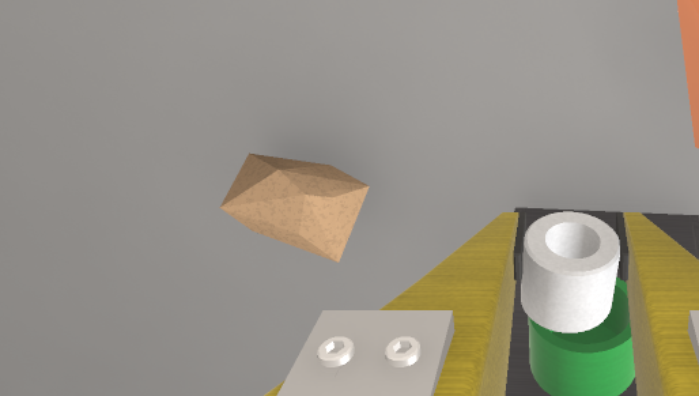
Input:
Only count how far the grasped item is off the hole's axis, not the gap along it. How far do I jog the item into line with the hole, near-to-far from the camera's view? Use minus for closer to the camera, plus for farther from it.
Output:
+3.1 mm

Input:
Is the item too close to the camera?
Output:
Yes.

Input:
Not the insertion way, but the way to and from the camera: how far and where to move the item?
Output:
3.1 mm farther from the camera

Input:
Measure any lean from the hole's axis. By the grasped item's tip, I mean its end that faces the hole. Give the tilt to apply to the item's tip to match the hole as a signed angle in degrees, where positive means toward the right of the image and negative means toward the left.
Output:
+4°

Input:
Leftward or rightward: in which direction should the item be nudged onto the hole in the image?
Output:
Rightward
